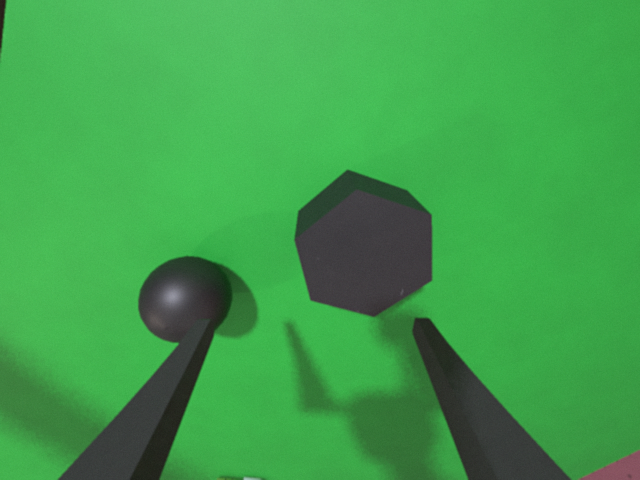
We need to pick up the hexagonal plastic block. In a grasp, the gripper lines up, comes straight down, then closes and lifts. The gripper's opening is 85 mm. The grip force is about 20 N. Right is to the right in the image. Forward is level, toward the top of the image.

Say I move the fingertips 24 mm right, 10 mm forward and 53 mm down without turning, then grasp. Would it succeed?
Yes.

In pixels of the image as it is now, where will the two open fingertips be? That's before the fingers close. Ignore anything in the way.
(281, 243) and (427, 243)
